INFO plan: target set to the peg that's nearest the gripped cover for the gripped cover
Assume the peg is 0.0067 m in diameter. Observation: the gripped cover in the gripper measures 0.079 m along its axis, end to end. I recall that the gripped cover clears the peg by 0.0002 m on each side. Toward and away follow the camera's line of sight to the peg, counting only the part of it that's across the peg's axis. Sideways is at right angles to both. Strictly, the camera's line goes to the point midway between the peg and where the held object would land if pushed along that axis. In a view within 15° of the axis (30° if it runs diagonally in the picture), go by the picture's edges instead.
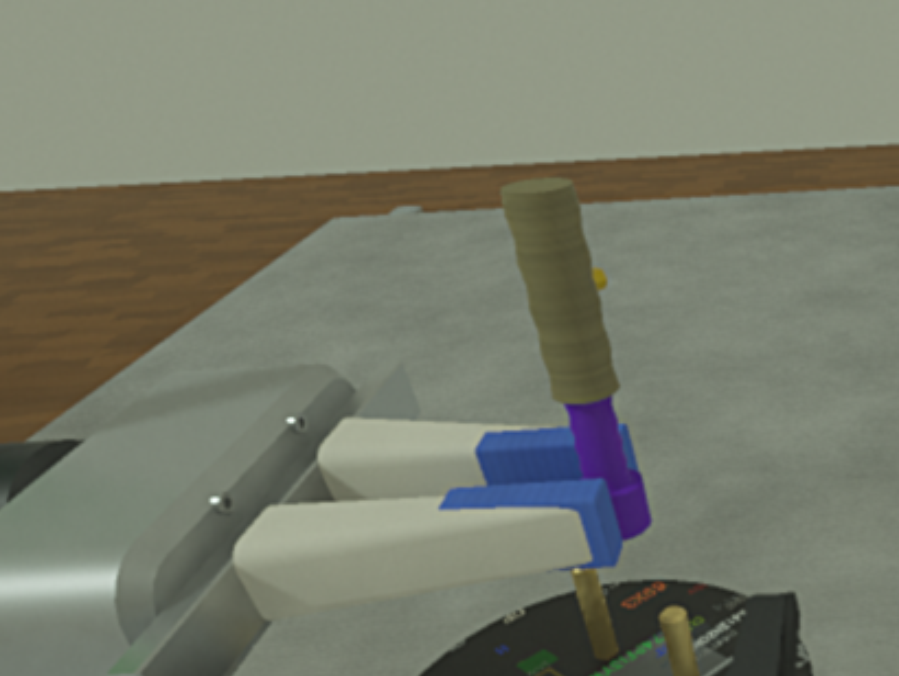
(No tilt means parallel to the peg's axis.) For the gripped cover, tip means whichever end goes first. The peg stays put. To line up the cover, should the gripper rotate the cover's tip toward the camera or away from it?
Rotate the tip 2° away from the camera.
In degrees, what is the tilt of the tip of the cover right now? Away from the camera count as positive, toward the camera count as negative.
-2°
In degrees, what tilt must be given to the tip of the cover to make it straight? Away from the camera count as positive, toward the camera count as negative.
+2°
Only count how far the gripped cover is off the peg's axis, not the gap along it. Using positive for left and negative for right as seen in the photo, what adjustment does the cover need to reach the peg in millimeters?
-7.6 mm
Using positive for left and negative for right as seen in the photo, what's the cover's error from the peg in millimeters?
+7.6 mm
